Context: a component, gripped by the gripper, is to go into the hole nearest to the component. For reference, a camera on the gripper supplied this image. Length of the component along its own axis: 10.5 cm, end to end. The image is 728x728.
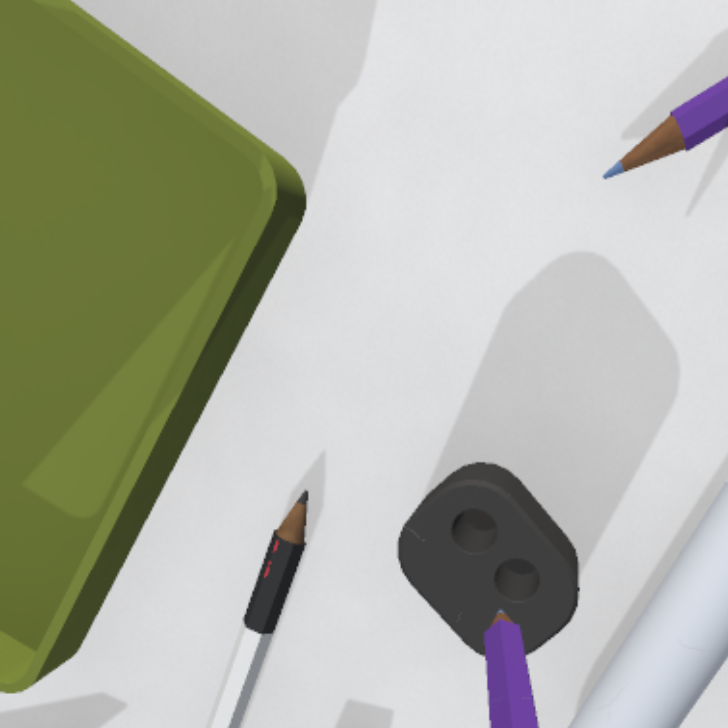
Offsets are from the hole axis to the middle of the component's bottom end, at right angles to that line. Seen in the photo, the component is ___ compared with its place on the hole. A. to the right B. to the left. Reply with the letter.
B
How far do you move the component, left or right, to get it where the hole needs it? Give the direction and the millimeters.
1.9 mm right
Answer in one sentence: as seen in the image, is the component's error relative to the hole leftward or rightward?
Its error is leftward.
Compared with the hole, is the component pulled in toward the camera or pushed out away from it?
Pushed out
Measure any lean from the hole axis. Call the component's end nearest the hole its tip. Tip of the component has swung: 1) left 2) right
1
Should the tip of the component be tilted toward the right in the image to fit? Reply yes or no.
yes
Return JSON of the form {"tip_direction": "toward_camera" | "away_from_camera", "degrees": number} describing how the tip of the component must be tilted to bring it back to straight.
{"tip_direction": "toward_camera", "degrees": 2}
